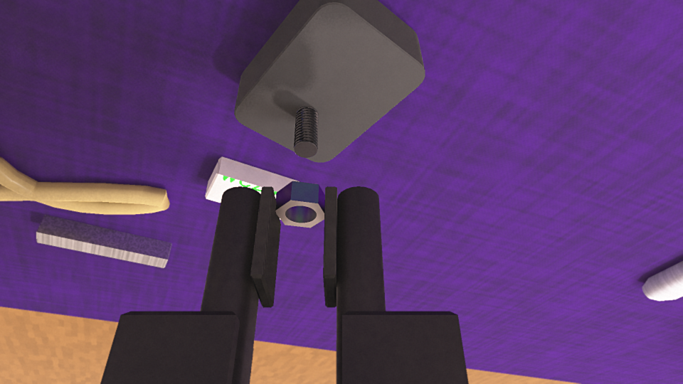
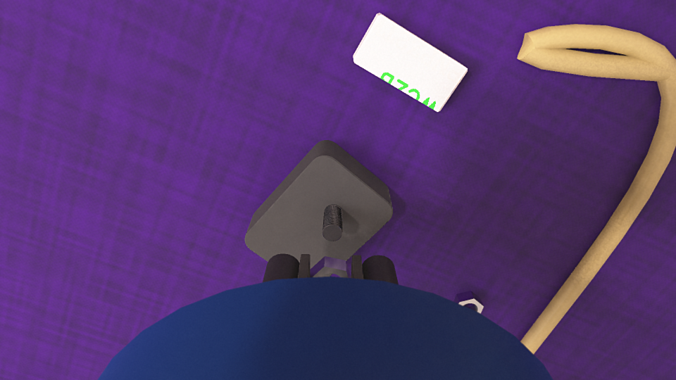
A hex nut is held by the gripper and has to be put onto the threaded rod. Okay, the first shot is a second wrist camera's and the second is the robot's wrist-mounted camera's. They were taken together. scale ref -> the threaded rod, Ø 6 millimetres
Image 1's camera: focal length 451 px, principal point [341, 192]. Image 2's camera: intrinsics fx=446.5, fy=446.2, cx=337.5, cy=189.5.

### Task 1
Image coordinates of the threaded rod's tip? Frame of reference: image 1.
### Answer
[305, 150]
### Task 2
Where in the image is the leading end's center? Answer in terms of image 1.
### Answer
[302, 194]
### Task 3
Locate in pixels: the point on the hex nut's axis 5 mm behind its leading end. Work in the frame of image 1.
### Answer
[301, 214]
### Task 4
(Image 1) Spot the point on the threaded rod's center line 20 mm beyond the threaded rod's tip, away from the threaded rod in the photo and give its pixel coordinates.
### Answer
[302, 217]
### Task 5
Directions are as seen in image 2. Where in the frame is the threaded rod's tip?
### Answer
[332, 233]
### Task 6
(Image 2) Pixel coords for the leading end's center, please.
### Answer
[330, 272]
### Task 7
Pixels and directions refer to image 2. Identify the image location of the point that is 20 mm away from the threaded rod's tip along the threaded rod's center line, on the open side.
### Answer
[330, 274]
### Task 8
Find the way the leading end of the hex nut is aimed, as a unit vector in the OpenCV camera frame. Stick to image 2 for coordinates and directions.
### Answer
[0.00, -0.39, 0.92]
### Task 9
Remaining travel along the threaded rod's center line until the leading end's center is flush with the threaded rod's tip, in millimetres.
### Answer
15.7 mm
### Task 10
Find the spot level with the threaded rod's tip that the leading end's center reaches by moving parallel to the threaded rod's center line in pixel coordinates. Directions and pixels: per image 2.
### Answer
[332, 240]
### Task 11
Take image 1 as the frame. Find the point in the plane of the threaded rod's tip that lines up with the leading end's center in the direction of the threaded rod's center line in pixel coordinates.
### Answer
[304, 142]
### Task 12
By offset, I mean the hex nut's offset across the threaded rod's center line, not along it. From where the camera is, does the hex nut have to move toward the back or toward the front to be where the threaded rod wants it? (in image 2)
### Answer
front
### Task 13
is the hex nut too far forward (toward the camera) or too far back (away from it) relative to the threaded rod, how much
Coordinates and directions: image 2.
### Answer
too far back, 2.6 mm
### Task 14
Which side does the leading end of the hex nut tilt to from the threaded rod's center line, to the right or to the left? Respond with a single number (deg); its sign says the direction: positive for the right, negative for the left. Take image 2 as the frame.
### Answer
-1
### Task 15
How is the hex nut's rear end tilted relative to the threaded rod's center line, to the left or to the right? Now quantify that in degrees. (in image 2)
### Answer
Right, 1 degree
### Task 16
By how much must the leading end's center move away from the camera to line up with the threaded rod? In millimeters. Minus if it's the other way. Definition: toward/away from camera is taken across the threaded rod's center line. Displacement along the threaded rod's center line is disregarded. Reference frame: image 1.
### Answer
+2.6
